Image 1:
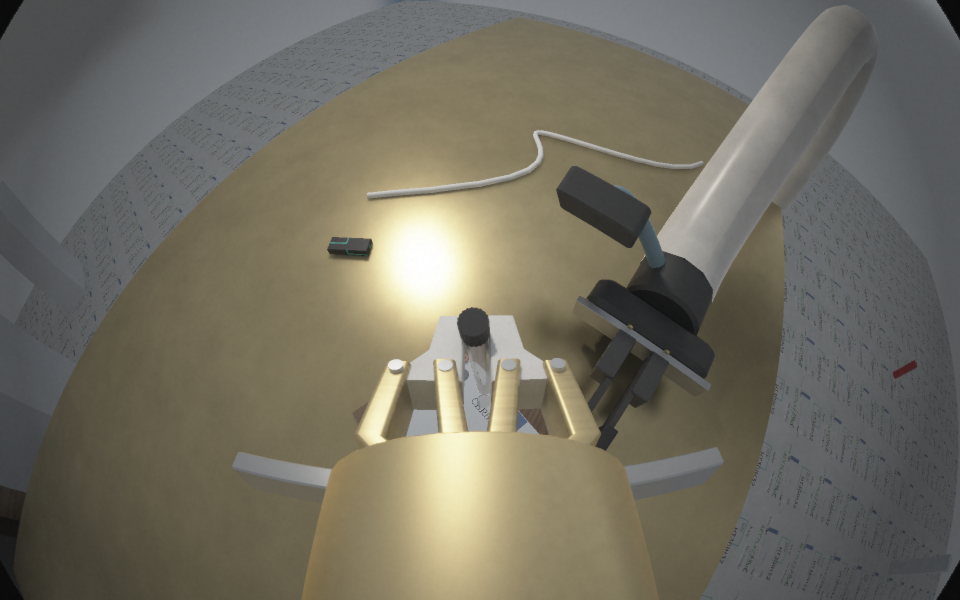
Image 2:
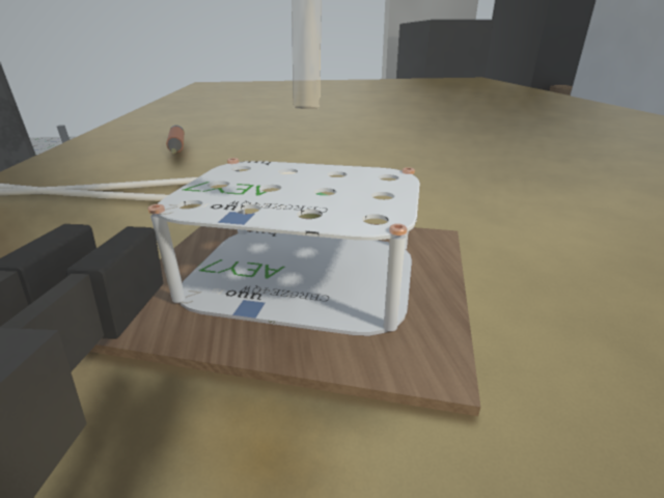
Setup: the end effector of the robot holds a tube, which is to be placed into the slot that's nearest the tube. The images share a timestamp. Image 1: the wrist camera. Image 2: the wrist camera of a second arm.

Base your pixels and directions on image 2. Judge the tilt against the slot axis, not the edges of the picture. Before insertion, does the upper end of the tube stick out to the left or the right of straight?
right
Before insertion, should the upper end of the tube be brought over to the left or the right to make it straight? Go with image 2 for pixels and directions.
left
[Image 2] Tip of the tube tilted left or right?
Left
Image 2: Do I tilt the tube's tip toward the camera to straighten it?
No.
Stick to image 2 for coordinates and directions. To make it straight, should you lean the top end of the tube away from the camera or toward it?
toward
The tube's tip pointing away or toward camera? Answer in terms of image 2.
toward
